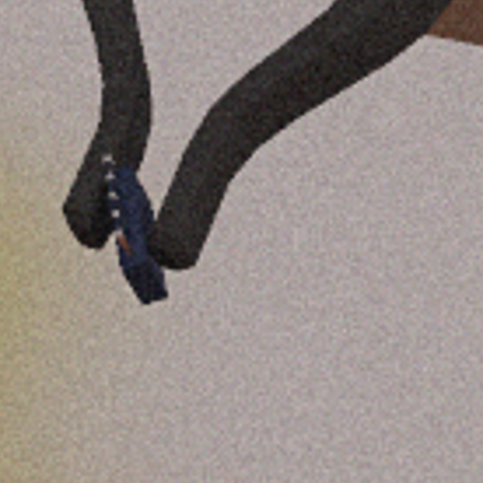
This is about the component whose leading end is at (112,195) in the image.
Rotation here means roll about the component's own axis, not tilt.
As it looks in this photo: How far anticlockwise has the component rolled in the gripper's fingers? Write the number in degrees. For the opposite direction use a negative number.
32
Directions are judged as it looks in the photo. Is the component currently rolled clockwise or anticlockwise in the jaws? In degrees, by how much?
Anticlockwise, 32°
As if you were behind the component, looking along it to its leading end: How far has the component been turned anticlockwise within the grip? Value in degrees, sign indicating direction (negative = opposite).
-32
